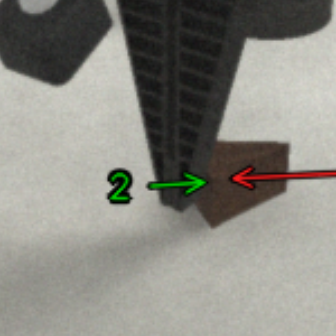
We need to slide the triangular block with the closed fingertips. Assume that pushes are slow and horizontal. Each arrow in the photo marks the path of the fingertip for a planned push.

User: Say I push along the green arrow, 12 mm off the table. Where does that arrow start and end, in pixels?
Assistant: From [150, 186] to [203, 182]

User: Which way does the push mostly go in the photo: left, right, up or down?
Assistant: right

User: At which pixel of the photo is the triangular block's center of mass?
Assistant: [228, 178]

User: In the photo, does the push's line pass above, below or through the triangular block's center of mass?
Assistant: Through it

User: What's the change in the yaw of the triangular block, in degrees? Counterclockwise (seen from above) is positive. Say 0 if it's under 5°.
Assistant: 0
